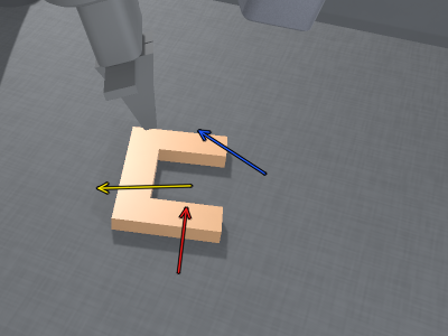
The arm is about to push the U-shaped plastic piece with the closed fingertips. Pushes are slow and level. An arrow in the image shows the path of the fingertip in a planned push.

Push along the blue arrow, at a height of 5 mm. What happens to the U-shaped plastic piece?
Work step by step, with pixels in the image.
The push goes from [264, 173] to [199, 131].
In the image, it goes mostly left.
The center of mass is at [163, 179].
The push's line passes above the center of mass.
Pushing left, above the center of mass, turns it counterclockwise.
Answer: It slides, and turns counterclockwise by about 20° (seen from above).
